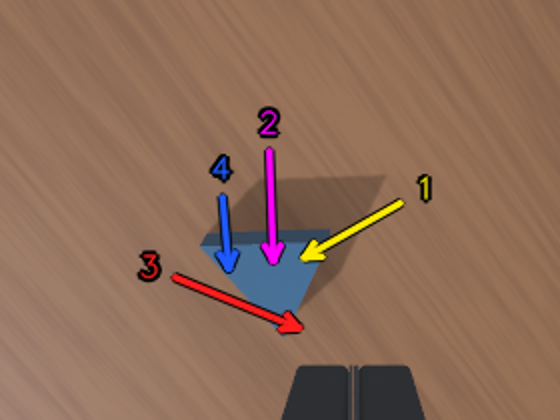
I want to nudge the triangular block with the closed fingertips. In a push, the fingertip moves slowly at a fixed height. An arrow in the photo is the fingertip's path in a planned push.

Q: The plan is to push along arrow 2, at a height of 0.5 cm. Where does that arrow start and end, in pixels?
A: From [269, 150] to [273, 261]

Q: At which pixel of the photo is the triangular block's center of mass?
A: [273, 268]

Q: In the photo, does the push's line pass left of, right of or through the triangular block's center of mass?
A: Through it

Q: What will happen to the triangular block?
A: It slides along with almost no turn.
